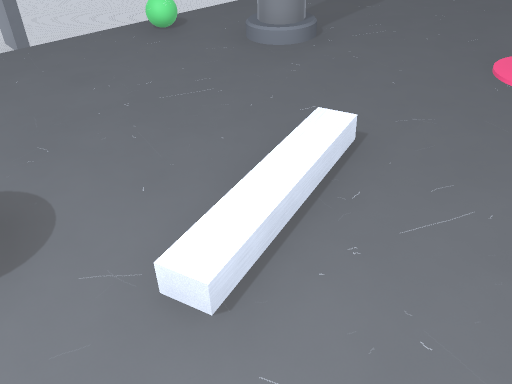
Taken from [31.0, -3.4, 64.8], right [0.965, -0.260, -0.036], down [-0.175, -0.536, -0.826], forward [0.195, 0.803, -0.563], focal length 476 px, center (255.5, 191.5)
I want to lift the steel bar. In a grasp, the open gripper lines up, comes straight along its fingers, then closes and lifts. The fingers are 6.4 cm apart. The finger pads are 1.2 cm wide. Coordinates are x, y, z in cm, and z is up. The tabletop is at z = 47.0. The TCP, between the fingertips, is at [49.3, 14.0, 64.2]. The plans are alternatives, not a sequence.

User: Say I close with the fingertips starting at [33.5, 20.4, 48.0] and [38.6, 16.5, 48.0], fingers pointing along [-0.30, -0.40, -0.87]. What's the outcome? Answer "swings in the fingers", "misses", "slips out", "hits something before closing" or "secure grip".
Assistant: swings in the fingers

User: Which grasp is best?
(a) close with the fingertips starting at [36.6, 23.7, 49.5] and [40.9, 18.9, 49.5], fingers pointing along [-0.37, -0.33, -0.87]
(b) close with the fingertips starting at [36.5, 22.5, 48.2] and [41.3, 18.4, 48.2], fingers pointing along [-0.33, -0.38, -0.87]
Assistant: (b)

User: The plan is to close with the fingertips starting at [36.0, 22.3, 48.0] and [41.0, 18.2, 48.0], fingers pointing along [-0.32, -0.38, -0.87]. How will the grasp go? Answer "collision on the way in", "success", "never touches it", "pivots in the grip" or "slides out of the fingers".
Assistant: success

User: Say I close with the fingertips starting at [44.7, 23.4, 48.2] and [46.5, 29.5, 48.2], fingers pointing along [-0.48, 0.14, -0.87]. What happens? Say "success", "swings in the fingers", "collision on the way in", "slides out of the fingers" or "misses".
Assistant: slides out of the fingers

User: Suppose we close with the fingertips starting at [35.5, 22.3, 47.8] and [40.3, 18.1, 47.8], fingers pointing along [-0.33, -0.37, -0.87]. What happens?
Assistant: It's held firmly, and lifts cleanly.

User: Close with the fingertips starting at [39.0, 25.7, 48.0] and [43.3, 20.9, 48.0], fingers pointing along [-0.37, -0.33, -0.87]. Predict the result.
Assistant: It swings in the fingers, since they grip too far from its center of mass.

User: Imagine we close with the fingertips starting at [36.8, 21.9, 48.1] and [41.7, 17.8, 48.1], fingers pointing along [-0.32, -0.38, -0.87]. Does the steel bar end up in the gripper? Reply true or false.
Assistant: true

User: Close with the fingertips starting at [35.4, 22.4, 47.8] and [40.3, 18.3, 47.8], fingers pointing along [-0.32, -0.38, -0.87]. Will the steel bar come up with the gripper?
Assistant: Yes
